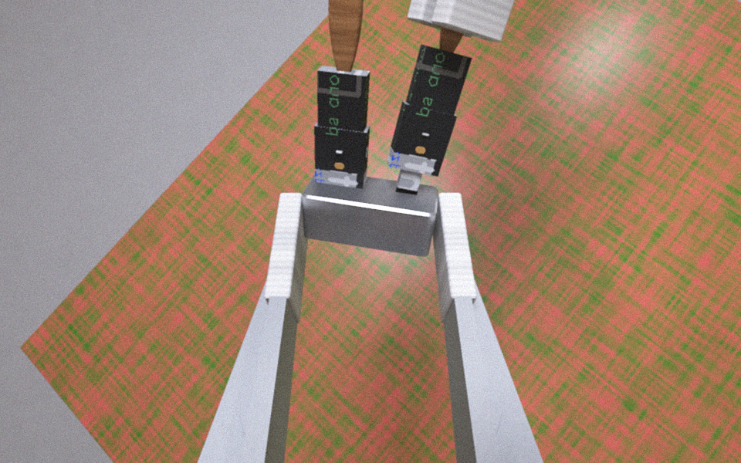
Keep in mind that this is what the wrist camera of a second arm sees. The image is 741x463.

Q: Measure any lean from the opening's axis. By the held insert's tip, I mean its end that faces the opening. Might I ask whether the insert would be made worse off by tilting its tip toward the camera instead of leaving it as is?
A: Yes

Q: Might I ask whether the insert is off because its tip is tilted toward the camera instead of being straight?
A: Yes

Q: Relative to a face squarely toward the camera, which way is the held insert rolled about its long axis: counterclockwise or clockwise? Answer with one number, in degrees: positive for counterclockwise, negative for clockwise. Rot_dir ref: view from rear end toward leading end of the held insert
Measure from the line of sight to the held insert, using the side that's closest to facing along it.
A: 17

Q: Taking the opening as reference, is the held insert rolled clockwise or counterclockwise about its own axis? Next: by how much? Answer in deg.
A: counterclockwise, 16°

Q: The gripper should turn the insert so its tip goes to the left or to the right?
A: So the tip goes to the right.

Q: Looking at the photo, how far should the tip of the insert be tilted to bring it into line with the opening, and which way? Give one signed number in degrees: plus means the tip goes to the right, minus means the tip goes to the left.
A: 8°
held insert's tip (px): (406, 187)
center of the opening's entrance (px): (406, 191)
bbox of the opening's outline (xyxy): [395, 187, 417, 195]
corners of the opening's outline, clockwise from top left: (396, 187), (417, 190), (417, 195), (395, 192)
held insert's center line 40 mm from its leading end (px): (445, 54)
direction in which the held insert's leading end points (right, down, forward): [-0.23, 0.88, 0.41]
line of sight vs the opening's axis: 60°
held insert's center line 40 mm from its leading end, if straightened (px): (424, 53)
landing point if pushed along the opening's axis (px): (406, 191)
